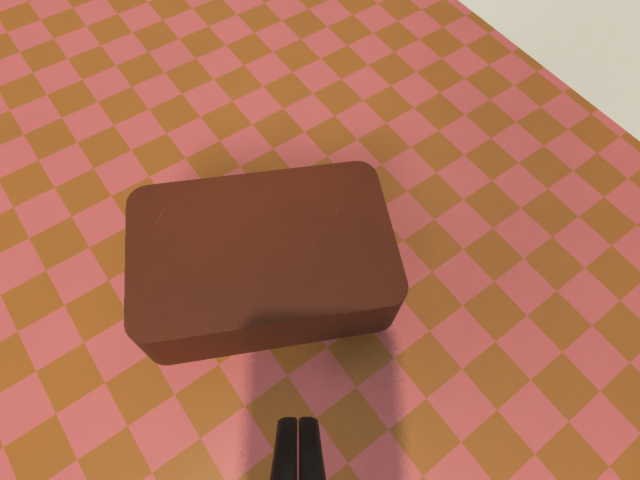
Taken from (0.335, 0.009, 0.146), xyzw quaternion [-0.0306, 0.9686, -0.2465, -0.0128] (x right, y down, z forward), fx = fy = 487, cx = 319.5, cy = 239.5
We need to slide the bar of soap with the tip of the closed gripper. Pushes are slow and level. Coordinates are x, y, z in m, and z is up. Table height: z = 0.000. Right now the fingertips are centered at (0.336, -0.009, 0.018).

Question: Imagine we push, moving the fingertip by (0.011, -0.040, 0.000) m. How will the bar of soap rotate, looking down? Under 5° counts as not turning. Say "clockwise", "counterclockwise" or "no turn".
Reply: no turn

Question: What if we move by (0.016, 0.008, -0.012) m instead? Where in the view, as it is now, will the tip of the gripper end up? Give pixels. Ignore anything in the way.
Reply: (233, 459)
